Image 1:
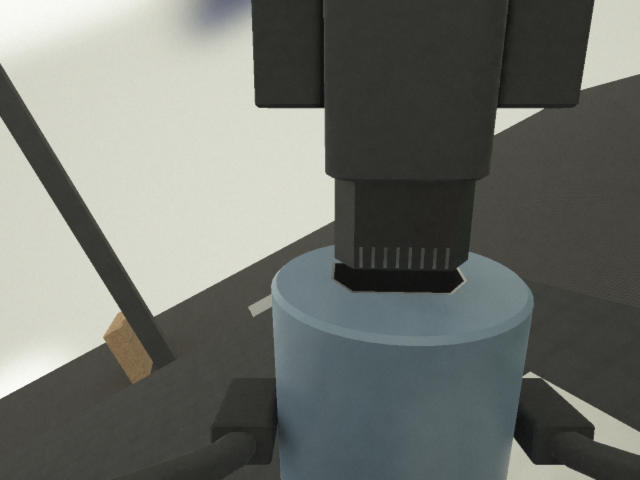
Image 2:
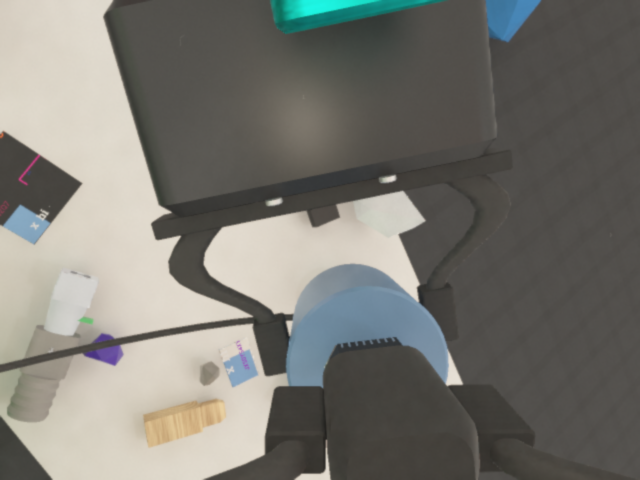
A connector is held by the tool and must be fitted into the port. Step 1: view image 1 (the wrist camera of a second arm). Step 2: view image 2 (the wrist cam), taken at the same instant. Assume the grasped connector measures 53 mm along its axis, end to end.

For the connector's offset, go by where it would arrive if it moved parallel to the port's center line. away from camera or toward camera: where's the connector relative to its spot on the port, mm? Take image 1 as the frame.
toward camera, 3 mm
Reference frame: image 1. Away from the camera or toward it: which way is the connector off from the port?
toward
